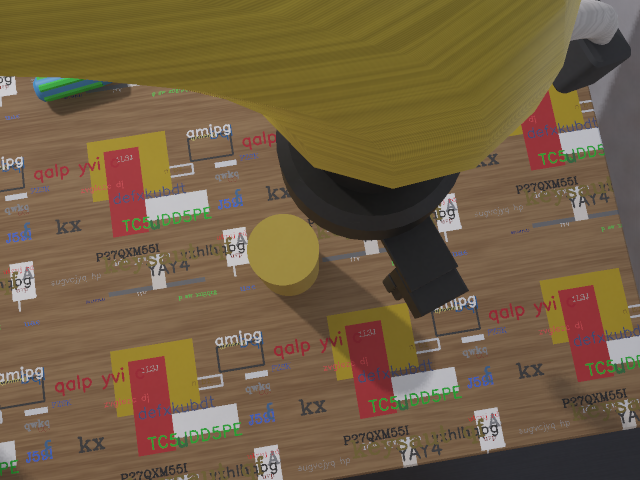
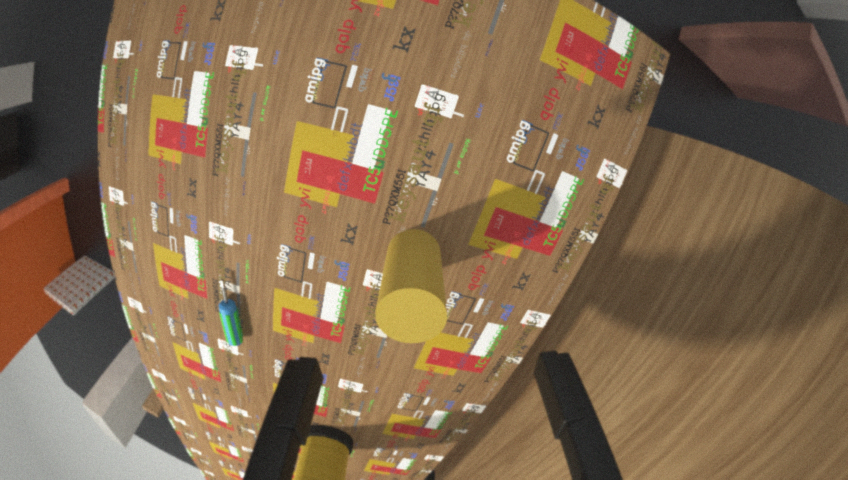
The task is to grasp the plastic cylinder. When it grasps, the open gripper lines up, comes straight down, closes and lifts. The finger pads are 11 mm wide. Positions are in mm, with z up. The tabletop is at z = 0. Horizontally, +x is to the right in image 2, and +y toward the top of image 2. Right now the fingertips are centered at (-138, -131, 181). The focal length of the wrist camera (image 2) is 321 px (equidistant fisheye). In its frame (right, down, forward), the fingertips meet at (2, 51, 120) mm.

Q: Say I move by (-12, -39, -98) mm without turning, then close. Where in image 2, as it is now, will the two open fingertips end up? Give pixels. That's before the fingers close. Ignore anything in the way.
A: (347, 301) and (469, 299)

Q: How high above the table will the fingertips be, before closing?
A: 83 mm

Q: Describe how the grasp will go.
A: It's held firmly, and lifts cleanly.
